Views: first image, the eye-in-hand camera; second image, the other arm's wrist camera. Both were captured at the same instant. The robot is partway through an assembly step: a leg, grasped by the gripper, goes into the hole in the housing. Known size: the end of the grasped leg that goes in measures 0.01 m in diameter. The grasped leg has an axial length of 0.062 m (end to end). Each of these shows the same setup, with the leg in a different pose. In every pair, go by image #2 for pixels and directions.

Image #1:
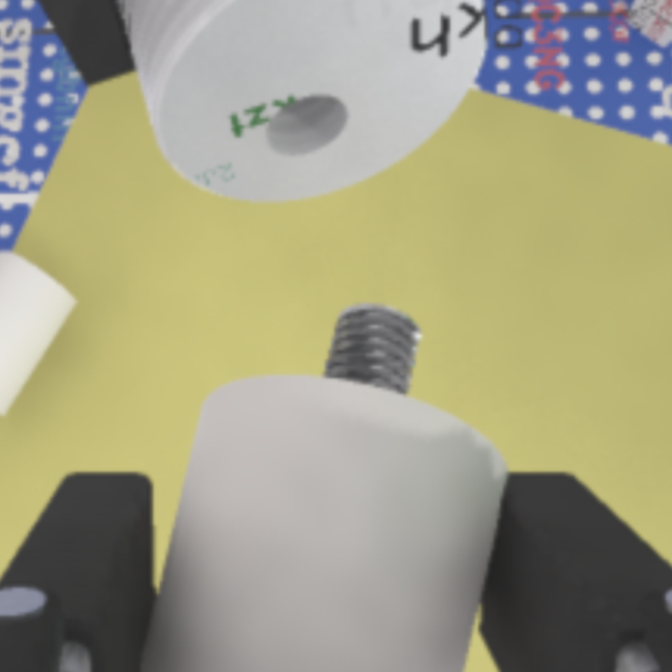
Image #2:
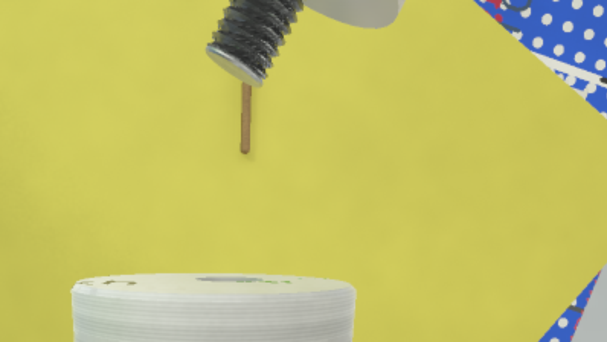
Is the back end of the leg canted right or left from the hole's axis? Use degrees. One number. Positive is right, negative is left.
29

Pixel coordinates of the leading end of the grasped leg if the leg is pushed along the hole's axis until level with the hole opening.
(229, 279)

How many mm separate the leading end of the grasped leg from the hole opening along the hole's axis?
29.7 mm

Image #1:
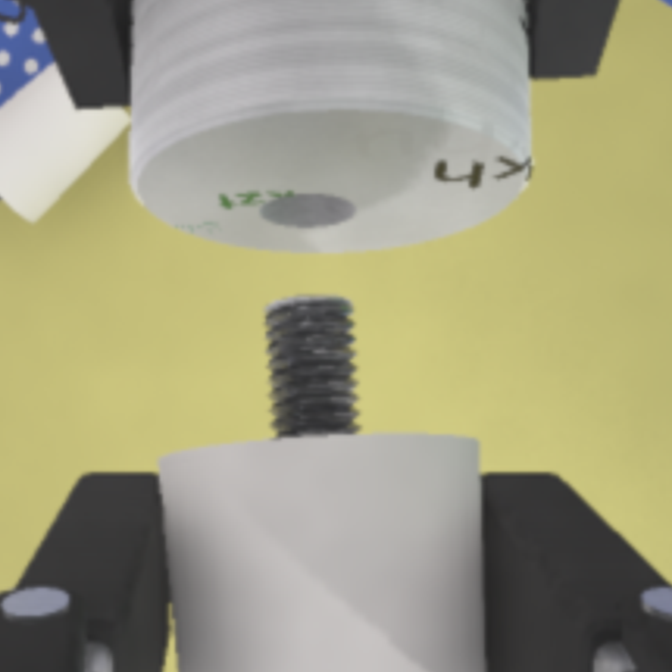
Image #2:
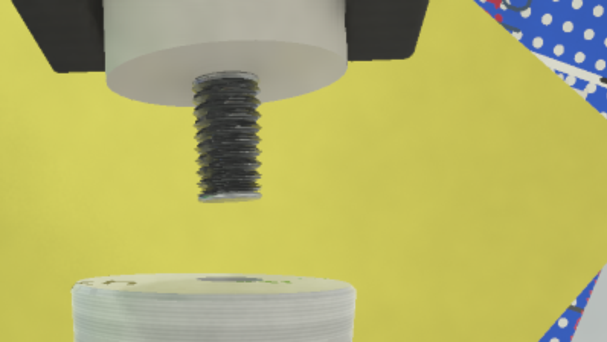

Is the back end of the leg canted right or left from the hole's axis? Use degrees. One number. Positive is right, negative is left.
-3

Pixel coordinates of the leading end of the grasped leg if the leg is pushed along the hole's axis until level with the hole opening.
(228, 280)

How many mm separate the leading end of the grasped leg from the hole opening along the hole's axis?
11.7 mm

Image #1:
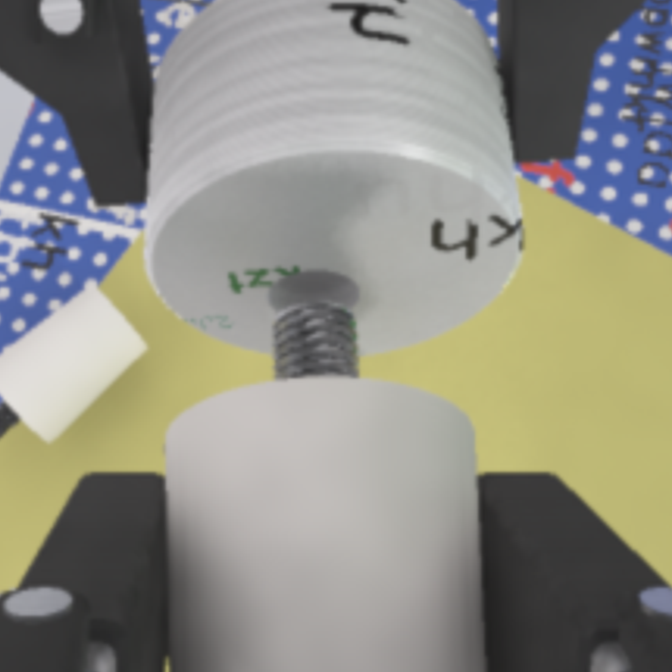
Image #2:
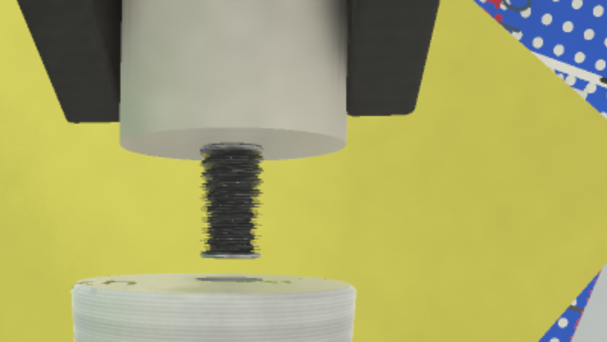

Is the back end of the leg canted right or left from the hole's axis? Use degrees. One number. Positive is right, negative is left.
0

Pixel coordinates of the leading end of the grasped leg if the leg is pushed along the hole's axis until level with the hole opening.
(229, 279)

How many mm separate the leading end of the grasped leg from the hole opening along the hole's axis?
3.3 mm
